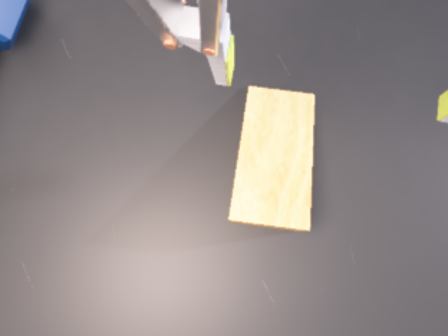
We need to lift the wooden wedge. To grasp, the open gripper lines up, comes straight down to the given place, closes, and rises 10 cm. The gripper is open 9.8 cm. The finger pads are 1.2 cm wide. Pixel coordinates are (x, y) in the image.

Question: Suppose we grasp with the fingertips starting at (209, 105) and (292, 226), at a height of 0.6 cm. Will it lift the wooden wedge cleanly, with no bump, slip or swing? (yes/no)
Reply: no
